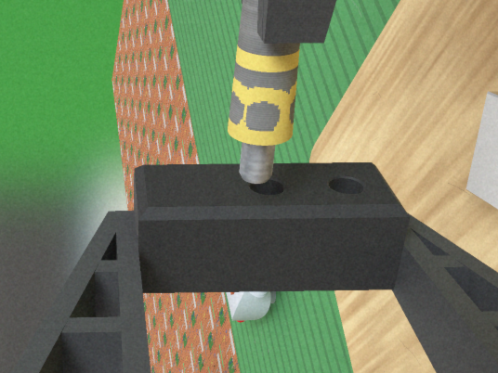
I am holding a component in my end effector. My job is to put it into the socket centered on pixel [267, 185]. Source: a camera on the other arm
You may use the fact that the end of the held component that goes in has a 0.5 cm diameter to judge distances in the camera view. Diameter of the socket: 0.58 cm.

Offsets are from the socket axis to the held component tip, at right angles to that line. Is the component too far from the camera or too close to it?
Too close to the camera, by 8 mm.
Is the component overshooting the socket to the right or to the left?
left
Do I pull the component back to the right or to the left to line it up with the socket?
right
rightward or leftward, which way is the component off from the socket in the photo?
leftward
